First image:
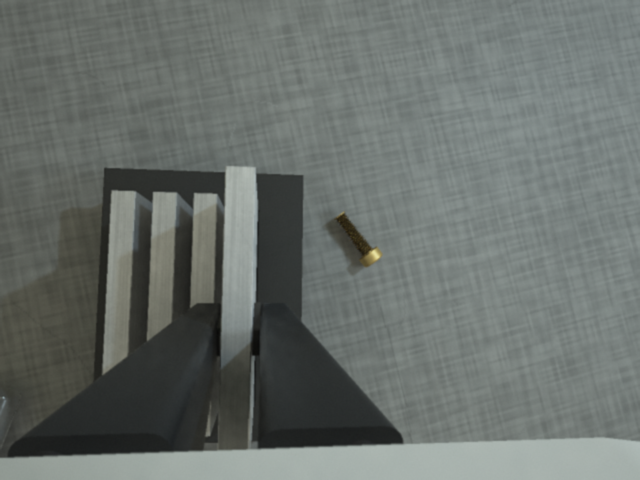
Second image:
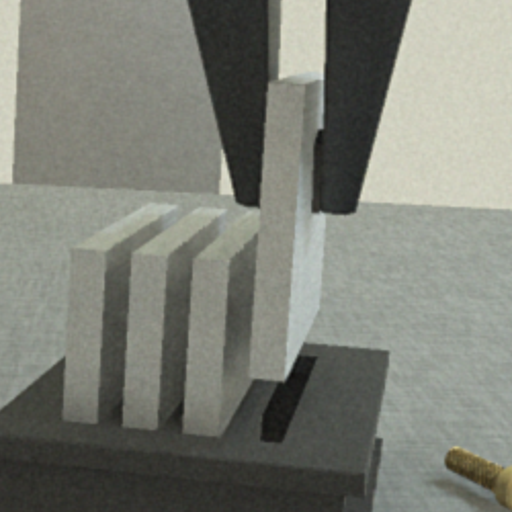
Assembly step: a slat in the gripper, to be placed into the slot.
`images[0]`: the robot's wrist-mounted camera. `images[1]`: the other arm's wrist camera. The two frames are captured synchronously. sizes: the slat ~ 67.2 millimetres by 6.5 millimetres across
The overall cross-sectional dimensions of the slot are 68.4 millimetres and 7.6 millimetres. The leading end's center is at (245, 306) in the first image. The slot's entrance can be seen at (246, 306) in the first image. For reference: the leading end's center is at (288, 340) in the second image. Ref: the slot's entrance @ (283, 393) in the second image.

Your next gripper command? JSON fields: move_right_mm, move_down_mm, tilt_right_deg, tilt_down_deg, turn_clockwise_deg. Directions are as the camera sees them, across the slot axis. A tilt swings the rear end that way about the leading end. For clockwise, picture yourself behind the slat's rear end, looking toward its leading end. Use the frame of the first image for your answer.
{"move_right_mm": -0.1, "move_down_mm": 0.4, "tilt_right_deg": 0, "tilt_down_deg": 0, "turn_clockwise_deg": 0}
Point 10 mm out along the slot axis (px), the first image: (245, 307)
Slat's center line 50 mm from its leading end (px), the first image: (237, 319)
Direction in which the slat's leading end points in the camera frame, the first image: [-0.12, 0.09, 0.99]
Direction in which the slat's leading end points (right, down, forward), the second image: [-0.07, 0.99, 0.12]
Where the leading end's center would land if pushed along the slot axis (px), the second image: (284, 392)
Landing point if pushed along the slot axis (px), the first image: (246, 305)
